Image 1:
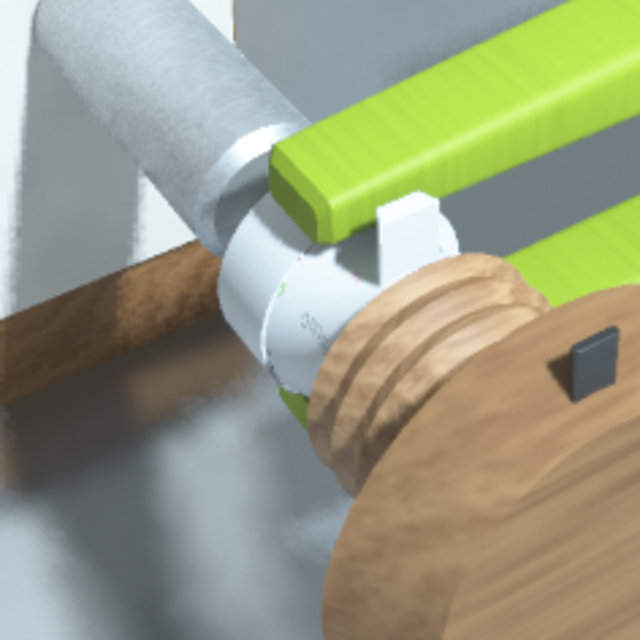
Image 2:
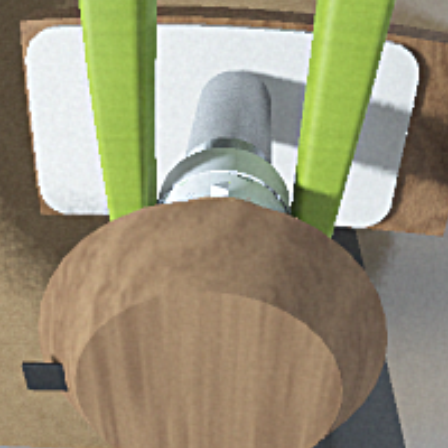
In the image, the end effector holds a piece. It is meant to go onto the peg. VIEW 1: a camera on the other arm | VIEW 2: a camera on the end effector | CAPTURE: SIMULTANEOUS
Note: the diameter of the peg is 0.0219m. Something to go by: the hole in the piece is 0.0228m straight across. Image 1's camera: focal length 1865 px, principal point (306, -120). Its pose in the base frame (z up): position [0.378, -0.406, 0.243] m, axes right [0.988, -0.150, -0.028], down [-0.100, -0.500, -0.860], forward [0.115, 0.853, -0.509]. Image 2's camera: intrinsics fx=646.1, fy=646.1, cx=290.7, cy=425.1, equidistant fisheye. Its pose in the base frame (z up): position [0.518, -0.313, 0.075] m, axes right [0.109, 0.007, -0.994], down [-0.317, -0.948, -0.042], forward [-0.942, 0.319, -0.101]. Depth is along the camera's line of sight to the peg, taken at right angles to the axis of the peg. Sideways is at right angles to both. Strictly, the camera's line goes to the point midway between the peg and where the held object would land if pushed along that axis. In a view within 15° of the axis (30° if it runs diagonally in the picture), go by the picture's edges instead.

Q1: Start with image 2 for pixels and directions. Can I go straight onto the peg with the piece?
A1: Yes. It's lined up and straight, so push it straight on.
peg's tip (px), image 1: (272, 200)
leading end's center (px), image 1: (316, 249)
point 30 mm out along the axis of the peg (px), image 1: (394, 335)
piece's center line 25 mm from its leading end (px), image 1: (423, 368)
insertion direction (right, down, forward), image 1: [-0.51, -0.43, 0.75]
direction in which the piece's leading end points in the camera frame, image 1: [-0.51, -0.43, 0.74]
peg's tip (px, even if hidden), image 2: (226, 182)
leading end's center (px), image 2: (223, 206)
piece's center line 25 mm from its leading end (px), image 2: (218, 270)
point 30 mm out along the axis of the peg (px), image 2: (219, 251)
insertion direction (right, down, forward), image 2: [-0.03, -0.76, 0.65]
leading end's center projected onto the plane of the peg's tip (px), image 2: (226, 182)
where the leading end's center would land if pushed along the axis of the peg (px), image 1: (272, 200)
